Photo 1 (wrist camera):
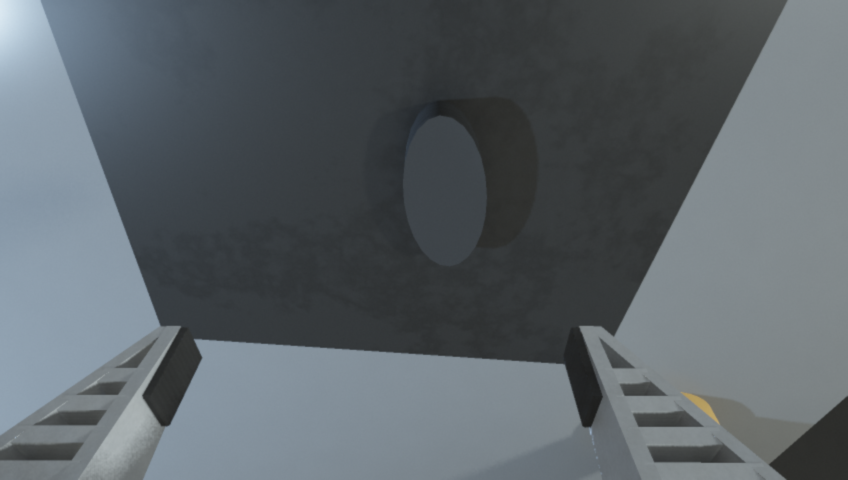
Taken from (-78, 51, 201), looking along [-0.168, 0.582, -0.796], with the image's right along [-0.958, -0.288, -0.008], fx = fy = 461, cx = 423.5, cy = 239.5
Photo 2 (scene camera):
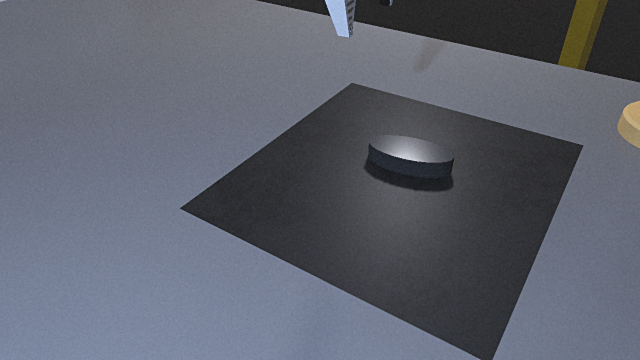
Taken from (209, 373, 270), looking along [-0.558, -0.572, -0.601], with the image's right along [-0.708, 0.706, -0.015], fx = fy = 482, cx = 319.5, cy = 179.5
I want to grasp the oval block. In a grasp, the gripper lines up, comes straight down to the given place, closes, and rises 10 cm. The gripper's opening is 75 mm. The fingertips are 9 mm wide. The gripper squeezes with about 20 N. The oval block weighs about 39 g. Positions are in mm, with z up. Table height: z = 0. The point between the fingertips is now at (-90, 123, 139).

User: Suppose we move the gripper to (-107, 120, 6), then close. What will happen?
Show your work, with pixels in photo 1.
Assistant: Open fingertips: (358, 103) and (531, 102)
Their height above the table: 6 mm
Way in: clear.
The fingers overlap it by 11 mm from their tips.
They only catch its edge, so the first finger pushes it aside.
Answer: A finger catches its edge, and pushes it aside.

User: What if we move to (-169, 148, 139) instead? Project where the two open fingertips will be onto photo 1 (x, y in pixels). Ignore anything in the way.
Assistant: (508, 458) and (796, 459)

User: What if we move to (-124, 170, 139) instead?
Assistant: (322, 473) and (596, 474)

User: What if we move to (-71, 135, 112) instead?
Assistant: (160, 273) and (450, 272)

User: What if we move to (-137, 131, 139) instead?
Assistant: (407, 401) and (736, 402)

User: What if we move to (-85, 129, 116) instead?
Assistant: (209, 277) and (513, 277)

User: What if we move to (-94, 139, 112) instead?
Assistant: (252, 300) and (528, 300)

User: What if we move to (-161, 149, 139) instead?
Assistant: (476, 457) and (764, 458)
